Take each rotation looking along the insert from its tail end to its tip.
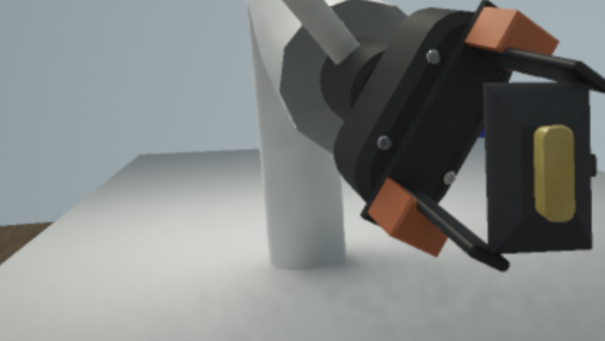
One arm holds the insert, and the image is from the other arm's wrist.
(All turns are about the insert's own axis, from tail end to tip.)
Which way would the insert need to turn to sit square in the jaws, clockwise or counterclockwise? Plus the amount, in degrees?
31° counterclockwise
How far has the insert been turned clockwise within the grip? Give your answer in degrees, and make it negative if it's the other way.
31
